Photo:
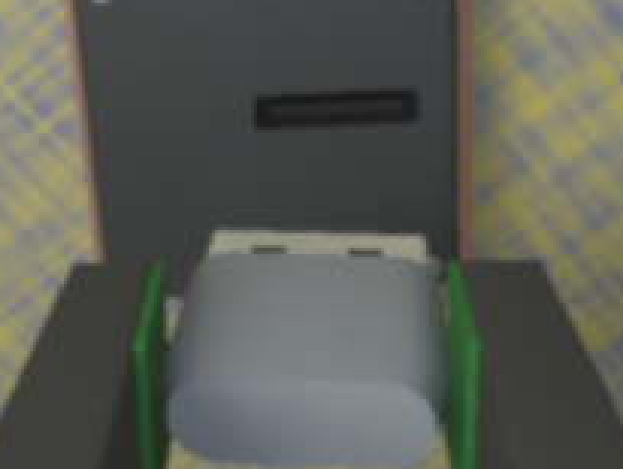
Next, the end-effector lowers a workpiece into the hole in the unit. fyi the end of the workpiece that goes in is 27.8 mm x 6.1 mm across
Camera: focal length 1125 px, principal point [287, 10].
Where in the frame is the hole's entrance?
[336, 109]

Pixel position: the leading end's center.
[319, 253]

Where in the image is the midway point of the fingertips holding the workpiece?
[306, 349]

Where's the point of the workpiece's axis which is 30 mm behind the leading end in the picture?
[303, 402]

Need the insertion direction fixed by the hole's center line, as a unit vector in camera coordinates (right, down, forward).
[0.01, -0.32, 0.95]

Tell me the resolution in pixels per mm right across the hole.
5.9

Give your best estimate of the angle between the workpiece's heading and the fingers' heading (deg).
5°

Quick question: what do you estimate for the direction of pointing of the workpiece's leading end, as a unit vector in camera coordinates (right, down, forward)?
[0.08, -0.33, 0.94]

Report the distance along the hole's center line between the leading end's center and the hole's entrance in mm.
45.2 mm

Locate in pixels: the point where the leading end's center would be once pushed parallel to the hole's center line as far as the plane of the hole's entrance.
[314, 112]

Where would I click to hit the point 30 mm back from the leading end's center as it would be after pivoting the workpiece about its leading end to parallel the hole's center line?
[324, 401]

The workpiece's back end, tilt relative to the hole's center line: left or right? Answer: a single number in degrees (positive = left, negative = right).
4

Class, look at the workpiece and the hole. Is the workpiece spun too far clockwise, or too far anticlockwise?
clockwise

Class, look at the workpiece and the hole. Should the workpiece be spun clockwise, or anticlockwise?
anticlockwise

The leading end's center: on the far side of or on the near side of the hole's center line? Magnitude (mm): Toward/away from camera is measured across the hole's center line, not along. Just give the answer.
far side, 0.3 mm

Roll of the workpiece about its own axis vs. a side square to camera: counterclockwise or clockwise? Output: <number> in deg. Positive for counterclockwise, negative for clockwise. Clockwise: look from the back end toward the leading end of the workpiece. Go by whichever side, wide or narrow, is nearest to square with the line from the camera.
6

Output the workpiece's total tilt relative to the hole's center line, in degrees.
4°
